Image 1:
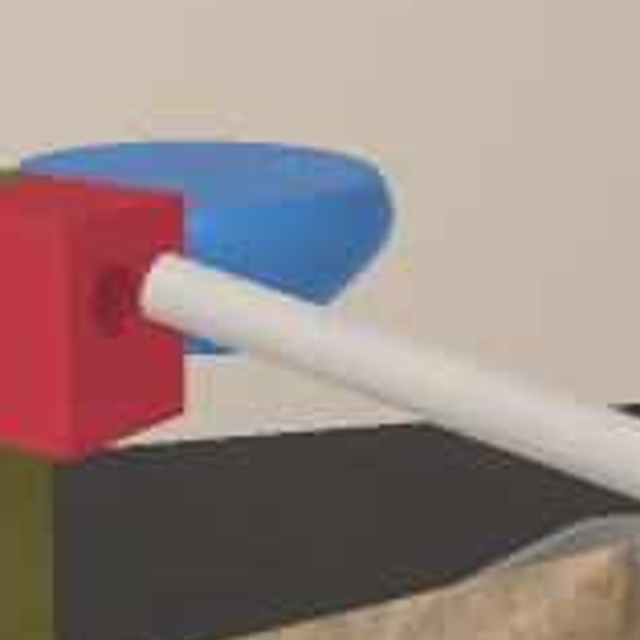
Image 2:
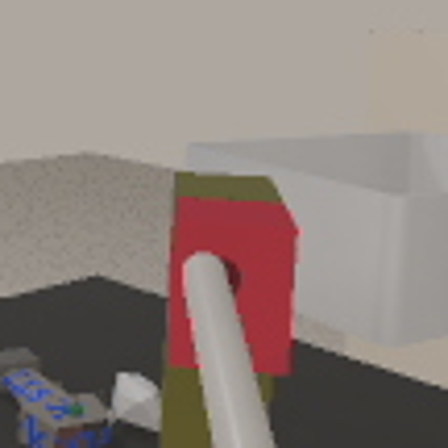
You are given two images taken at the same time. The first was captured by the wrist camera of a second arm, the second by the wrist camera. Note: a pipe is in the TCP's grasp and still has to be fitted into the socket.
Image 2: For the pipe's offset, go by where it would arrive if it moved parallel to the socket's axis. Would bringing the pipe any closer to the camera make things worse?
Yes

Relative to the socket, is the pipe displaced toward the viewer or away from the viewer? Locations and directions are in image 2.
Toward the viewer

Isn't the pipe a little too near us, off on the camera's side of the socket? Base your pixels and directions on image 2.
Yes

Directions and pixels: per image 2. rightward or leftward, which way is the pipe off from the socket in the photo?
leftward

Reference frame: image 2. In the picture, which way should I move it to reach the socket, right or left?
right

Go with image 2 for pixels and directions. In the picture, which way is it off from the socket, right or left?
left

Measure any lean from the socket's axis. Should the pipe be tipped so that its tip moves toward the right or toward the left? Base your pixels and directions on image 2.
Its tip should move toward the right.

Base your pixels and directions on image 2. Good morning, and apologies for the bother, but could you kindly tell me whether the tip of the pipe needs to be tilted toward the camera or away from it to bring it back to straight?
Away

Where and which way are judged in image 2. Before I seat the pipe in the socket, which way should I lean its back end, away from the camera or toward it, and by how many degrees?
Toward the camera, by 12 degrees.

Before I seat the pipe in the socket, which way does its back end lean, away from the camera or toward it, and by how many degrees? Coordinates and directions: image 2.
Away from the camera, by 12 degrees.
